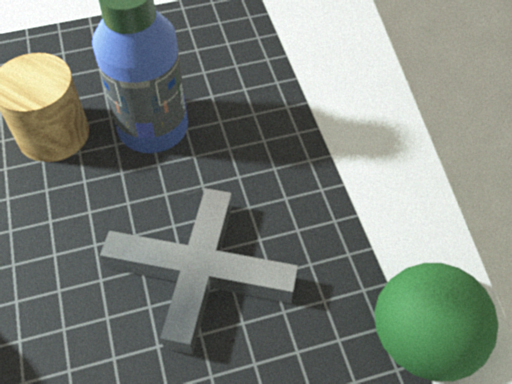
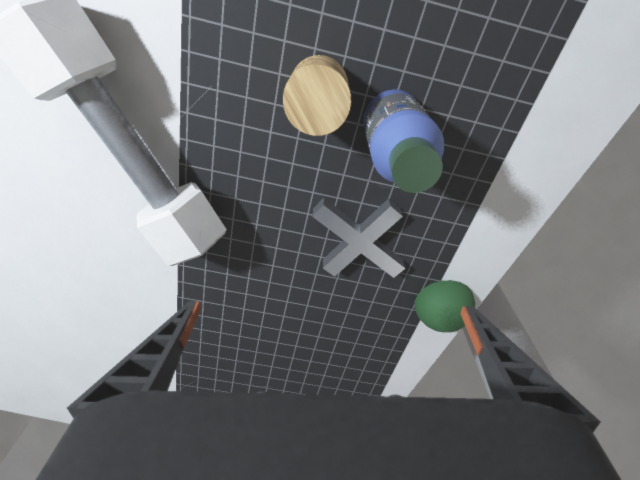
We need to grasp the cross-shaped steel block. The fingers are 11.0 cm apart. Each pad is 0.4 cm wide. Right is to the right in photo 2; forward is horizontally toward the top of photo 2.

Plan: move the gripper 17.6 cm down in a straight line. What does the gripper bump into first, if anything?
The bottle
